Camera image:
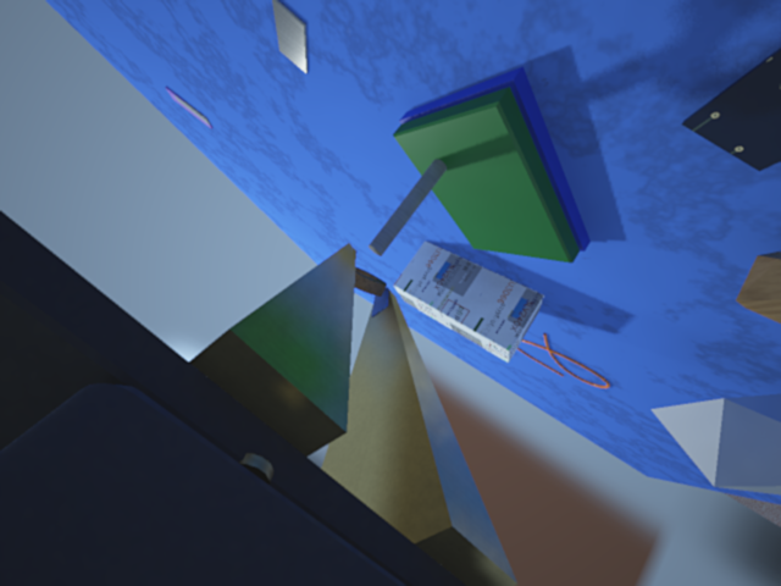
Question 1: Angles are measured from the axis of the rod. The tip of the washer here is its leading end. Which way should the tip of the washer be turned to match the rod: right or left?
Right

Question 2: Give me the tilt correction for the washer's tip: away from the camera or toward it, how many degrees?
Away from the camera, 17°

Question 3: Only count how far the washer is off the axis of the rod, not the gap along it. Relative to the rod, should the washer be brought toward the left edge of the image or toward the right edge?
It should be brought toward the left edge.

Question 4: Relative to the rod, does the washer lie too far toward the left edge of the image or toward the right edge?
It lies too far toward the right edge.

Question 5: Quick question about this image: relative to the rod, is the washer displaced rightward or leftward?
It's displaced rightward.
